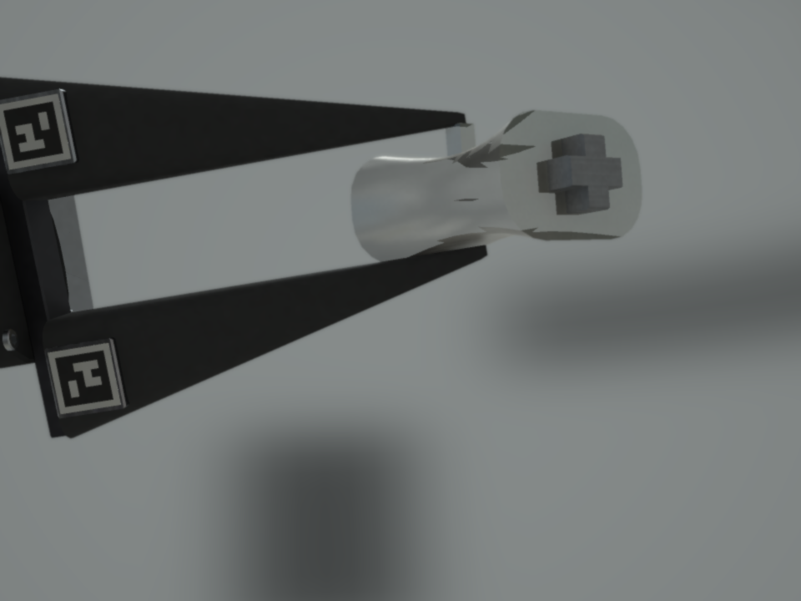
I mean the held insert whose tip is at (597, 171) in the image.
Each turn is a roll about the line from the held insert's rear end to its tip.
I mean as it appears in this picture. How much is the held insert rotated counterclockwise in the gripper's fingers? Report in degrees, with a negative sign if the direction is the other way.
-9
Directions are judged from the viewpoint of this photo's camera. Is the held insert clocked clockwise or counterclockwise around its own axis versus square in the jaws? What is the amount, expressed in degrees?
clockwise, 9 degrees
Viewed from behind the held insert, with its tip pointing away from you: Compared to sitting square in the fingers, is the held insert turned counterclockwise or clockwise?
counterclockwise
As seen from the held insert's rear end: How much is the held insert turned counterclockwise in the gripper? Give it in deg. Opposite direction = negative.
9
